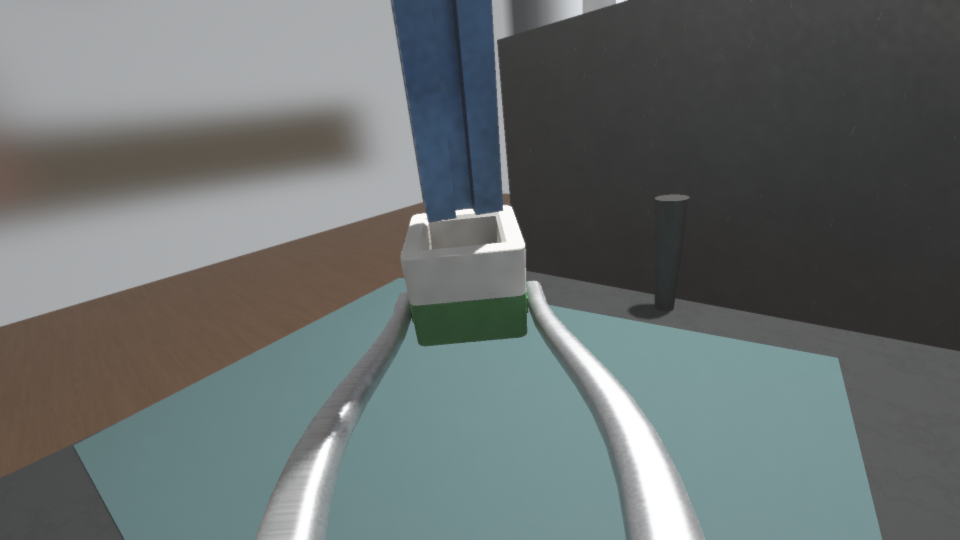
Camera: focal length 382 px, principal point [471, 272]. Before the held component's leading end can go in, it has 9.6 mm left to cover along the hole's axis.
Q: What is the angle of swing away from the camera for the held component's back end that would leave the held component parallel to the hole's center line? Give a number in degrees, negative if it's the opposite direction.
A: 0

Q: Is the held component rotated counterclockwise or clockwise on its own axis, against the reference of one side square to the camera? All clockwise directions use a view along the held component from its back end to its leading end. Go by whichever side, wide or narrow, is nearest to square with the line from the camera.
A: counterclockwise

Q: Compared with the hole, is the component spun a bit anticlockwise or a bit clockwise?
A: anticlockwise

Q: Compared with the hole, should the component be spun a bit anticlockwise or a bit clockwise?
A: clockwise

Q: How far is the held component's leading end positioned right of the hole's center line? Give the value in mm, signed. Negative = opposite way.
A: 0.5

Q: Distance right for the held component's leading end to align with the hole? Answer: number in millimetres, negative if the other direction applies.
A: -0.5

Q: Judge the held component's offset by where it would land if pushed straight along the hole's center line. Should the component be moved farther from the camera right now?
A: No

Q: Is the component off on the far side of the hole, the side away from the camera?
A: Yes

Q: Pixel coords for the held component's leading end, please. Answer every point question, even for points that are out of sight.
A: [460, 204]

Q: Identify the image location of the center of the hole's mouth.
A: [461, 229]

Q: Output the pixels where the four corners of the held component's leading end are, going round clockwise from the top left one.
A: [422, 199], [486, 189], [503, 211], [428, 222]

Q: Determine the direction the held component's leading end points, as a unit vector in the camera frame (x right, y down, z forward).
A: [0.09, 0.87, 0.49]

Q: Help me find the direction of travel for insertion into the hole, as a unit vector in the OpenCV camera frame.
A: [0.09, 0.87, 0.49]

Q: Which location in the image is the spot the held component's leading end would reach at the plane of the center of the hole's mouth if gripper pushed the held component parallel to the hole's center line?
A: [462, 225]

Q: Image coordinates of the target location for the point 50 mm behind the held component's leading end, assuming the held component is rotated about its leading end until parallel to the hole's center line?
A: [445, 72]
